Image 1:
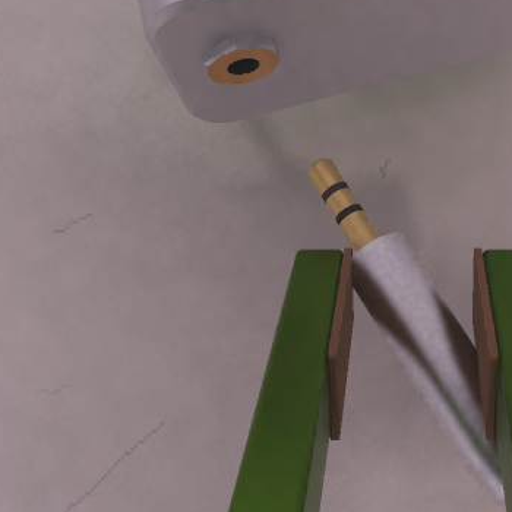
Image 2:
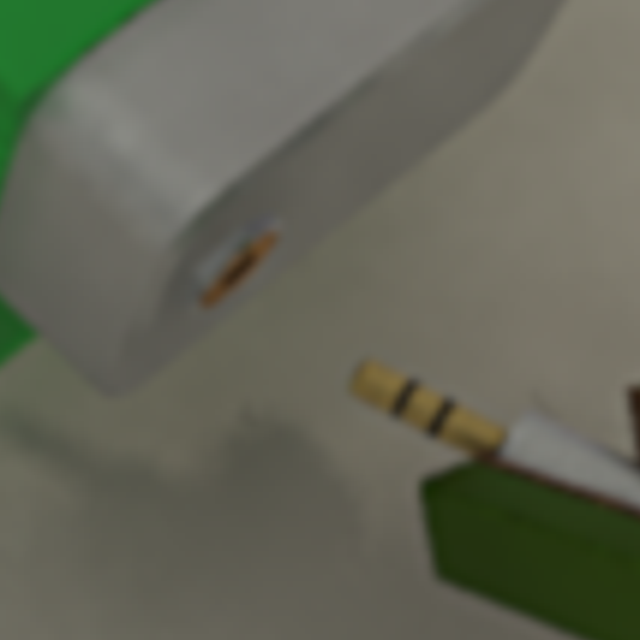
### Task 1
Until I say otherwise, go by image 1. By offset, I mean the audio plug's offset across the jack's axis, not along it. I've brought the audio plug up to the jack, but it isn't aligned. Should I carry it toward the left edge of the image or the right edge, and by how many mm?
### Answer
The left edge, 6.0 mm
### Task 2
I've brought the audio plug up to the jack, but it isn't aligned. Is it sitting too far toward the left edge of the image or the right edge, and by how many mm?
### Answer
The right edge, 6.0 mm
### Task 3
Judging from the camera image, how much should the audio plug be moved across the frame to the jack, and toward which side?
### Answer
6.0 mm toward the left
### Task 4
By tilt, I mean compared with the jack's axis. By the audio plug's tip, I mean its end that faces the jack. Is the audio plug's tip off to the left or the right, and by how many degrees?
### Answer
The left, 15.5°
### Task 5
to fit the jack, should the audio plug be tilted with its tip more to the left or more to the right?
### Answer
right
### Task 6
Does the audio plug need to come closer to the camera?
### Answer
Yes.
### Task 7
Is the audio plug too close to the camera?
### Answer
No.
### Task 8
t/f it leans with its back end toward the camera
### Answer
true
